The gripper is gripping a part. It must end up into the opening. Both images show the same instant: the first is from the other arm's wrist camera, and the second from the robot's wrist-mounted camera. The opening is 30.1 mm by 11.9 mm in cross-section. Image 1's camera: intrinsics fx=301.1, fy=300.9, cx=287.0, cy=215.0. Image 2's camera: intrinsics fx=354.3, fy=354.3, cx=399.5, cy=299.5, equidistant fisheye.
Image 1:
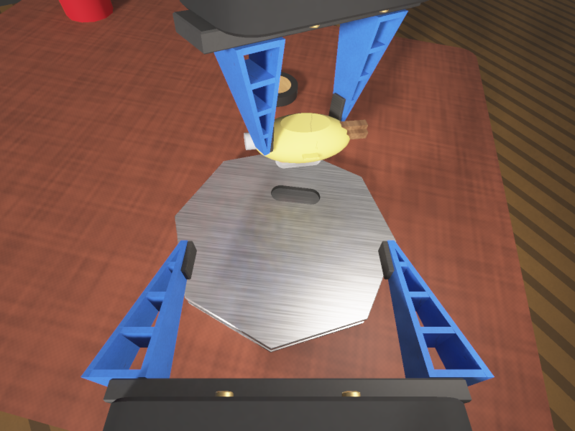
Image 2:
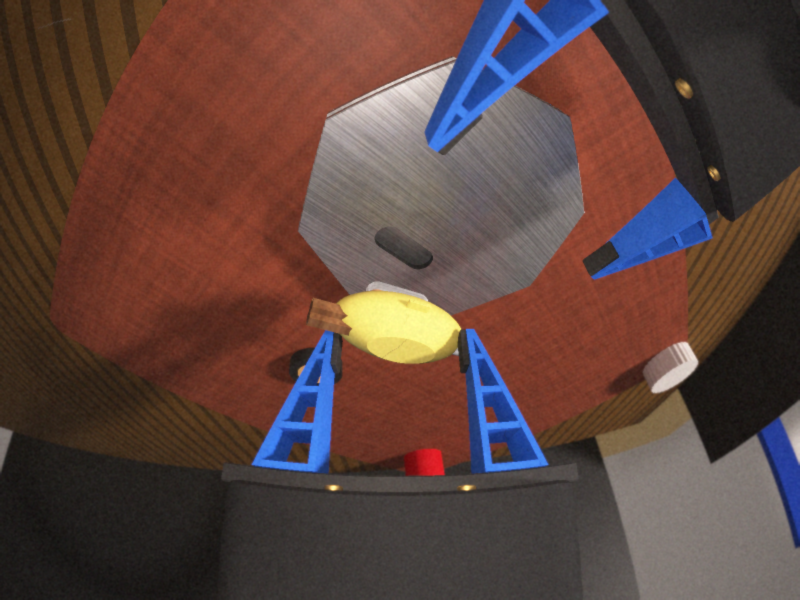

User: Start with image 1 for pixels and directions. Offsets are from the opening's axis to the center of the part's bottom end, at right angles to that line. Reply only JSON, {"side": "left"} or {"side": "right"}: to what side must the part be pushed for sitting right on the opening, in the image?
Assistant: {"side": "right"}
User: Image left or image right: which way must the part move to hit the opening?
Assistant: Image right
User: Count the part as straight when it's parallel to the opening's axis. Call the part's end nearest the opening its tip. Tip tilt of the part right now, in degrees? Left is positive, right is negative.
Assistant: +3°
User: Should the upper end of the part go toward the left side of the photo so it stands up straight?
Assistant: Yes
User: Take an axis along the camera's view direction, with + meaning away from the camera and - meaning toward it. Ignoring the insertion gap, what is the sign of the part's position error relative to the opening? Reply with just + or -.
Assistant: +
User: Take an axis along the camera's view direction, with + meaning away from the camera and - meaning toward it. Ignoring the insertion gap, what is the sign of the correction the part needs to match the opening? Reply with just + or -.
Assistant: -
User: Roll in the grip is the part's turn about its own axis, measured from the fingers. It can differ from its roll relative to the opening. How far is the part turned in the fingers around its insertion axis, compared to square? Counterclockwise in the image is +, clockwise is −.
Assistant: -24°
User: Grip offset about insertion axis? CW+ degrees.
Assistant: +24°
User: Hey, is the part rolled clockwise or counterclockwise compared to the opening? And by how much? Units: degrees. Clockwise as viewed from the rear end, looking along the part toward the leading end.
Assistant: 18° counterclockwise
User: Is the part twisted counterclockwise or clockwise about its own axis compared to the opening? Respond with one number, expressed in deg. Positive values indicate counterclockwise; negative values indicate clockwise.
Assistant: 18
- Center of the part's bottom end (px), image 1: [298, 161]
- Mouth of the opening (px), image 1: [295, 194]
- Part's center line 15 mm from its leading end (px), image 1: [302, 142]
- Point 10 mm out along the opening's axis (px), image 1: [297, 184]
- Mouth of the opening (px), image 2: [404, 249]
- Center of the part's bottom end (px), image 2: [397, 294]
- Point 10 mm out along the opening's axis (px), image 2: [407, 264]
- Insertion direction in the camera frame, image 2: [-0.09, -0.72, 0.69]
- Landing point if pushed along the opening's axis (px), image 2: [393, 261]
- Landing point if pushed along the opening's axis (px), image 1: [295, 184]
